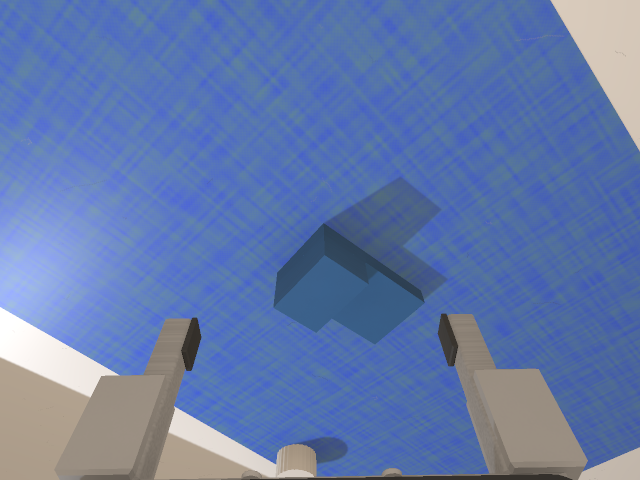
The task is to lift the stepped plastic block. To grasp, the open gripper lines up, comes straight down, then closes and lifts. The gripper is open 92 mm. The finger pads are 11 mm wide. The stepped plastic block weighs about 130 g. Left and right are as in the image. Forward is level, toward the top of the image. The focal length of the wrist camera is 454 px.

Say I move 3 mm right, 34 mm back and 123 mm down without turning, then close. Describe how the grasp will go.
The fingers miss it, and close on air.

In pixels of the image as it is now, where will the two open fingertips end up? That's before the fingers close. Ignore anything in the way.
(251, 233) and (392, 231)

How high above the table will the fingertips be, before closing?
28 mm

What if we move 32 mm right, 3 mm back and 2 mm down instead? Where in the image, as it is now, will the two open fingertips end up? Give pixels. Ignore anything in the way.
(284, 328) and (518, 324)

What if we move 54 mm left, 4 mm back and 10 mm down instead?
(71, 319) and (298, 316)

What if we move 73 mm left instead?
(8, 328) and (248, 324)

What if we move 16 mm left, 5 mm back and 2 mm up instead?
(159, 340) and (397, 336)
